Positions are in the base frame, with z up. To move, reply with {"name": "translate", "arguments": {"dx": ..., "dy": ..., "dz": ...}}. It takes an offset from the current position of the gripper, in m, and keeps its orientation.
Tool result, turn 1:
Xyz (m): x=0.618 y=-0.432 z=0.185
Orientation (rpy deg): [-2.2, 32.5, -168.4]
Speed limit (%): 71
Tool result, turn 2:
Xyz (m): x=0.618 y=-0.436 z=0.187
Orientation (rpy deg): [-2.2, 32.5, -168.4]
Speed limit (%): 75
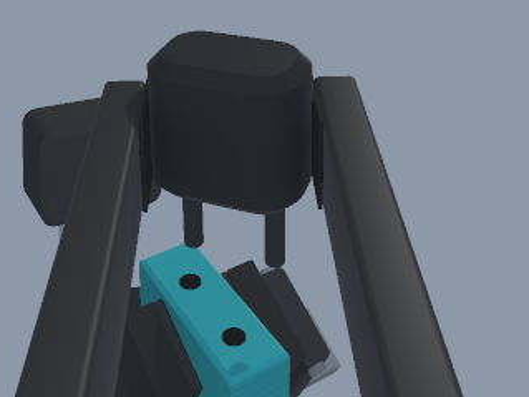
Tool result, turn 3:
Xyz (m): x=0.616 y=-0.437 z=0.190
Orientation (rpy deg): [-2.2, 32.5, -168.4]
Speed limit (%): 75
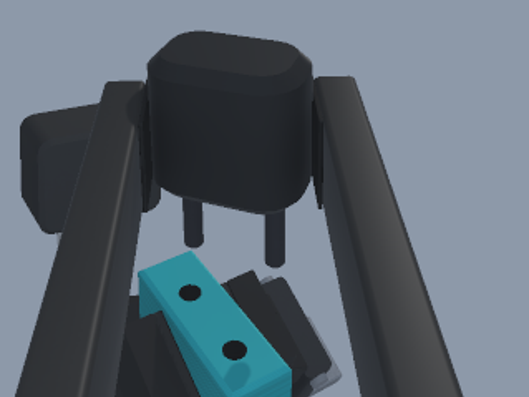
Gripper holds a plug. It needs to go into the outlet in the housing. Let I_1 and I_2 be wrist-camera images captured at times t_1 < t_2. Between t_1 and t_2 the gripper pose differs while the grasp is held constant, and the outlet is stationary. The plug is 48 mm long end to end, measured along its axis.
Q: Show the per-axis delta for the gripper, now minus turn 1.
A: x=-0.002 y=-0.005 z=0.005
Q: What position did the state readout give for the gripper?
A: x=0.616 y=-0.437 z=0.190
